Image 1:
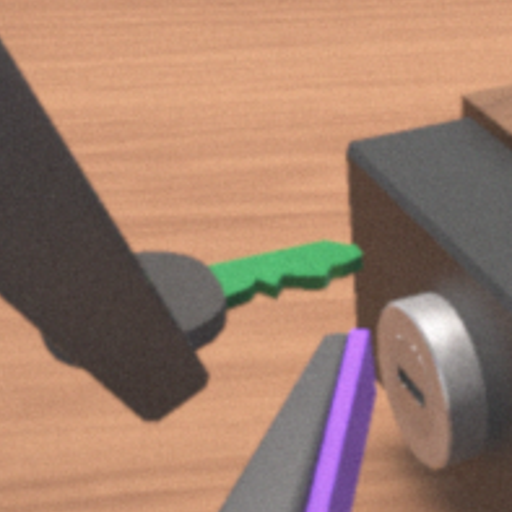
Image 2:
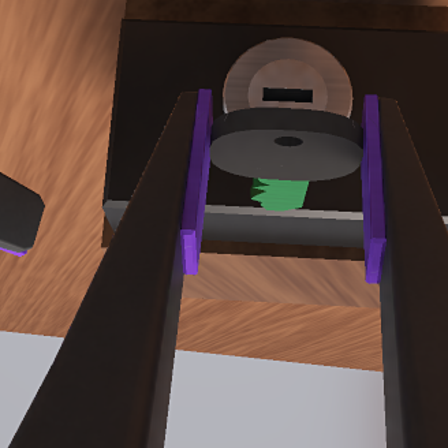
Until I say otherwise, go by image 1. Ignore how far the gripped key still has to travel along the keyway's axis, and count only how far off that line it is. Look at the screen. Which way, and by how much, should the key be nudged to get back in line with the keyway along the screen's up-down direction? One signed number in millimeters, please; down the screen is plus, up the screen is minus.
+18.6 mm

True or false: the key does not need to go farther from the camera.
False

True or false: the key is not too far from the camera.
True

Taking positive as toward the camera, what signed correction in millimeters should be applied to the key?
-14.4 mm
